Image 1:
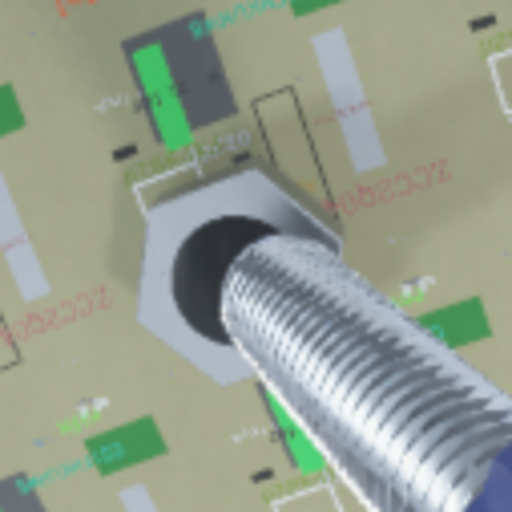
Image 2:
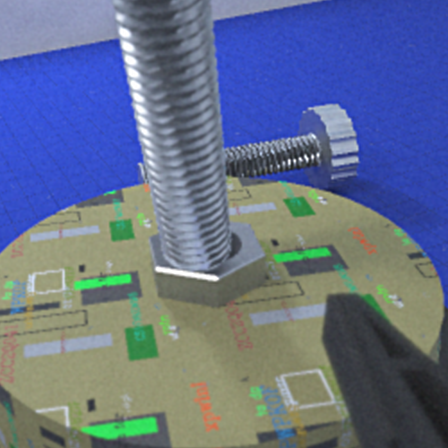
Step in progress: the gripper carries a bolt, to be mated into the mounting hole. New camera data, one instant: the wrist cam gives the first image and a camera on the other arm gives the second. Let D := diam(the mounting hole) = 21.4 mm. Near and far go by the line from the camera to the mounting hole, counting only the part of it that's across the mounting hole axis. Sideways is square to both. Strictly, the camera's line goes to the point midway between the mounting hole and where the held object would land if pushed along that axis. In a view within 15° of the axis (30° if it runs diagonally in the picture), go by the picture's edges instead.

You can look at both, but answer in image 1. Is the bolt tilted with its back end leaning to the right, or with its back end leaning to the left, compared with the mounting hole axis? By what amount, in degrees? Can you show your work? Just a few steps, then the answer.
Tip at (279, 295)
50 mm back along its center line: (401, 416)
If it were straight, that would be at (249, 440)
The difference has a component of 141.9 px to the right
At about 8.5 px/mm, that's 141.9 / 8.5 = 16.7 mm
Its back end leans asin(16.7 / 50) = 20° that way, so its tip points to the left
=> Right, 20°
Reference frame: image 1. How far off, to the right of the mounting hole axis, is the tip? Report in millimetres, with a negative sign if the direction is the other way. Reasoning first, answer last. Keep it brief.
Tip at (279, 295), mounting hole at (236, 282)
Gap along the axis ≈ 3.8 mm
Pushed straight in, it lands at (281, 287)
Its miss has a component of 44.4 px to the right
Scale that way ≈ 6.29 px/mm
Offset = 44.4 / 6.29 = 7.1 mm
=> 7.1
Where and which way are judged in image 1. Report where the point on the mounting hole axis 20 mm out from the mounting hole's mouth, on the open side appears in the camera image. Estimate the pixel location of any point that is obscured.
(221, 328)
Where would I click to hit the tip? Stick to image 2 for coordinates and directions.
(197, 246)
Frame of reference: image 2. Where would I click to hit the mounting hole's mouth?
(204, 244)
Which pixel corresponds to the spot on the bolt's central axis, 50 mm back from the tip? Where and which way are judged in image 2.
(177, 112)
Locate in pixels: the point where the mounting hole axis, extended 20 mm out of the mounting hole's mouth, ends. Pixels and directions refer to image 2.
(201, 183)
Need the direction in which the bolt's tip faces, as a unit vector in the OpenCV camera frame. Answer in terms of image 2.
[0.14, 0.66, 0.73]
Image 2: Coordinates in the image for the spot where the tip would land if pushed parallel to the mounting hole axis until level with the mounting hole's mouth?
(197, 257)
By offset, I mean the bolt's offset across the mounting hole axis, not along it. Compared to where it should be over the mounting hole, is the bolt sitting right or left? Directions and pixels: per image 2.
left
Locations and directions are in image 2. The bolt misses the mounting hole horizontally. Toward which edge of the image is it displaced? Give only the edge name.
left
